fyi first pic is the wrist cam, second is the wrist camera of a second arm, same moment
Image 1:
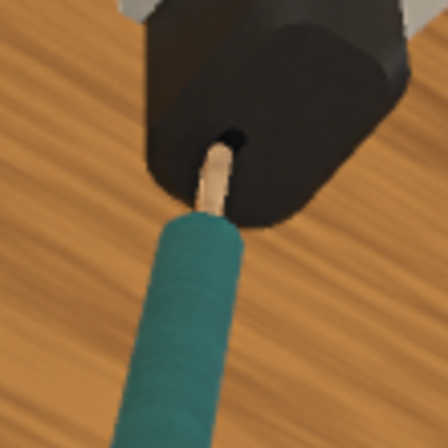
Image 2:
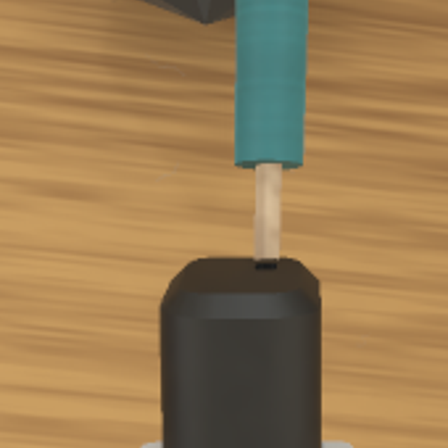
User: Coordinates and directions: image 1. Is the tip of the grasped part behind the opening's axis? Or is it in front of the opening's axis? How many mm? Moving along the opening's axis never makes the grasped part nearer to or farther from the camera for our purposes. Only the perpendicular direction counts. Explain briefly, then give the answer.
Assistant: Image 1: leading end at (218, 160), opening at (226, 147)
Image 2: leading end at (266, 259), opening at (266, 266)
Let g be the gap along the axis, d the offset away from image 1's camera, and s the offset to the right in image 1
s ≈ -0.6 mm
In image 1 it looks 0.9 mm out along the axis: 0.57 g + 0.82 d = 0.9
In image 2 it looks 0.7 mm out along the axis: 0.98 g + 0.15 d - 0.11 s = 0.7
Solving: g = 0.5 mm, d = 0.7 mm
=> Behind, 0.7 mm
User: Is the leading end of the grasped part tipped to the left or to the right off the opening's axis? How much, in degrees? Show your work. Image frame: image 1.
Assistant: Leading end at (218, 160)
20 mm back along its center line: (177, 363)
If it were straight, that would be at (223, 328)
The difference has a component of 47.5 px to the left
At about 14.41 px/mm, that's 47.5 / 14.41 = 3.3 mm
Its back end leans asin(3.3 / 20) = 9° that way, so its leading end points to the right
=> Right, 9°
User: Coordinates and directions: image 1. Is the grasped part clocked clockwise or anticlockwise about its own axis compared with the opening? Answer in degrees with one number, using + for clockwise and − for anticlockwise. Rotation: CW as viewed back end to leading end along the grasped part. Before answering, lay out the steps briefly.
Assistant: Across its leading end, its midline runs from (206, 156) to (229, 163)
Matched to the opening, that would run from (208, 154) to (227, 166)
So it's rolled about 20° anticlockwise
=> -20
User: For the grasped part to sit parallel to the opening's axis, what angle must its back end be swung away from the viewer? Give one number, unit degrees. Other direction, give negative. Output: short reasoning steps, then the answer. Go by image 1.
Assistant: Leading end at (218, 160)
20 mm back along its center line: (177, 363)
If it were straight, that would be at (223, 328)
The difference has a component of 39.4 px away from the viewer
At about 11.1 px/mm, that's 39.4 / 11.1 = 3.5 mm
Its back end leans asin(3.5 / 20) = 10° that way, so its leading end points toward the viewer
=> -10
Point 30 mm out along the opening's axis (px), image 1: (235, 410)
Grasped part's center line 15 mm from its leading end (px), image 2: (270, 99)
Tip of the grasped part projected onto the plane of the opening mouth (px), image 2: (266, 264)
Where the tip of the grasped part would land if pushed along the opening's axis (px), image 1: (217, 156)
